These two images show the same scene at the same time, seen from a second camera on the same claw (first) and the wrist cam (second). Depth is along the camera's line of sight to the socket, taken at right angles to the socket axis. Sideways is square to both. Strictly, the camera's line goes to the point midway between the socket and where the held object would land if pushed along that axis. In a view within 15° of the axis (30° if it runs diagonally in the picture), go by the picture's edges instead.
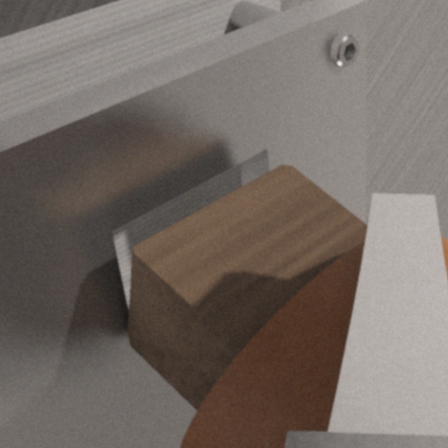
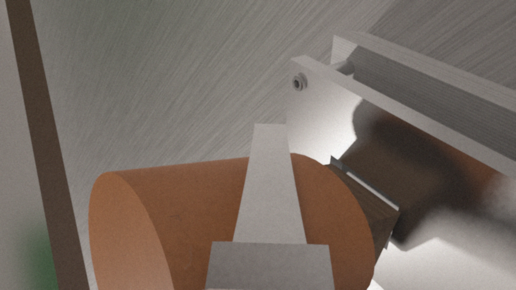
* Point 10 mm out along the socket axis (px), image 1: [258, 273]
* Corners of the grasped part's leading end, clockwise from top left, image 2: [335, 165], [400, 212], [376, 261], [317, 210]
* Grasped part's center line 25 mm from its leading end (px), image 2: [289, 229]
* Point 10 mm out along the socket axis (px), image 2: [331, 215]
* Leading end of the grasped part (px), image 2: [355, 211]
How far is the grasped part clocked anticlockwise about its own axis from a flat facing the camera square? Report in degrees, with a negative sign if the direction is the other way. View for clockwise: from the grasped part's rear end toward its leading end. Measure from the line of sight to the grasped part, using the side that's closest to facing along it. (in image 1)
-34
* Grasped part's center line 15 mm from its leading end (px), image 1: [290, 322]
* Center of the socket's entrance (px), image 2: [357, 201]
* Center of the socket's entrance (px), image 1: [203, 243]
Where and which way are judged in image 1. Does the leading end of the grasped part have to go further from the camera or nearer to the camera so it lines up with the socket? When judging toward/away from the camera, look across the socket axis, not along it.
Further
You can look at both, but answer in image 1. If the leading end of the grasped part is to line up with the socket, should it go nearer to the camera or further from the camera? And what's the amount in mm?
2.2 mm further
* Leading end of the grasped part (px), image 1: [206, 248]
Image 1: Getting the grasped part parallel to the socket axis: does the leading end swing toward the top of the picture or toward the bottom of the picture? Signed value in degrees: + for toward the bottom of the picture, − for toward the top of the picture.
11
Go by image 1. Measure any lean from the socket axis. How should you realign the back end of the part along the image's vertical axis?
Tilt it up
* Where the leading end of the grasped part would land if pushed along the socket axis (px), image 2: [361, 208]
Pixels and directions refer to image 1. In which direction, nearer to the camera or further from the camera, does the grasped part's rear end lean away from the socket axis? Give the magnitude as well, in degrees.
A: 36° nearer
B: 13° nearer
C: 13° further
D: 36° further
C
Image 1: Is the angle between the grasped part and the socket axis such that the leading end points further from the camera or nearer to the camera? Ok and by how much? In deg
13° nearer
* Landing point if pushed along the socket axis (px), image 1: [192, 240]
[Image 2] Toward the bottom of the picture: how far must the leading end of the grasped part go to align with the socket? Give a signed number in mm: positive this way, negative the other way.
-2.2
